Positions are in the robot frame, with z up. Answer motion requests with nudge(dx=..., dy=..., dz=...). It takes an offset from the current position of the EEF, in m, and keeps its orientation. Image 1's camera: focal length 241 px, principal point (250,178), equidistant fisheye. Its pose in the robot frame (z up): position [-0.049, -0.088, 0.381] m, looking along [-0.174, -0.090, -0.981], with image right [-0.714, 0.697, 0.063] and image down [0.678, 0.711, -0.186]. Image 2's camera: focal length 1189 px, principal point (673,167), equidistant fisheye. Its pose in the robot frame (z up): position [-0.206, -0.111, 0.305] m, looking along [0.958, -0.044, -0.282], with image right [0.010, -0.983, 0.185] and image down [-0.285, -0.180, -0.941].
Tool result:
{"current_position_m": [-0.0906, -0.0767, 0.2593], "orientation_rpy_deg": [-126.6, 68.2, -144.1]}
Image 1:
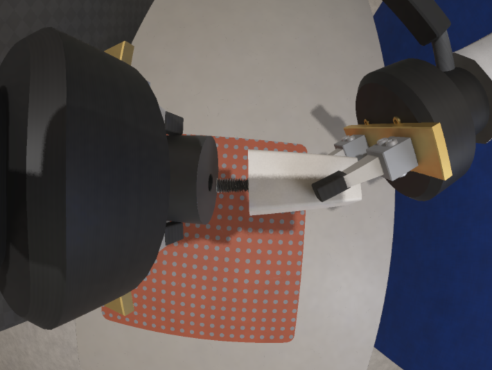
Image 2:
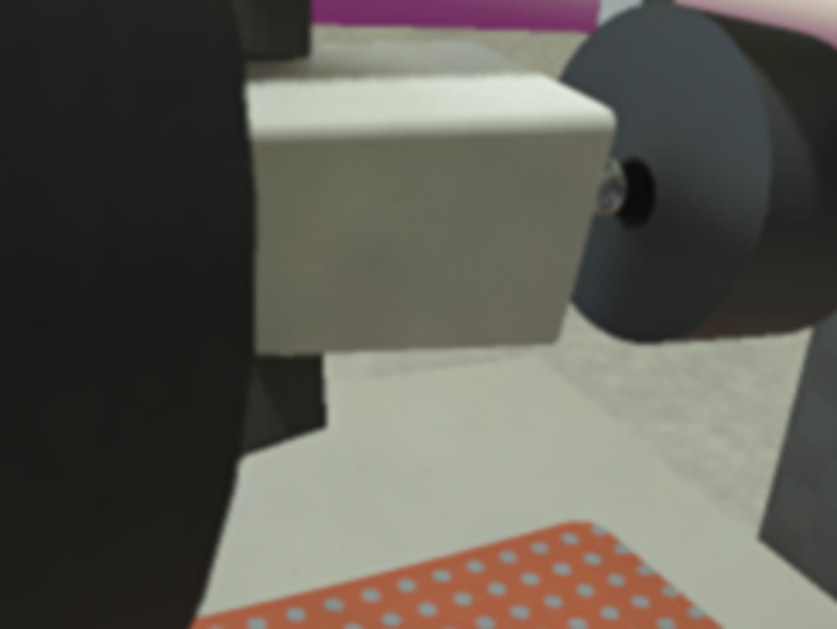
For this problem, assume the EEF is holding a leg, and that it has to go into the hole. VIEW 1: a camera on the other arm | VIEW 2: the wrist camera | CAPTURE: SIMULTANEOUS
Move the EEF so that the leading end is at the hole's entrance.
nudge(dx=0.0013, dy=-0.0036, dz=-0.0009)
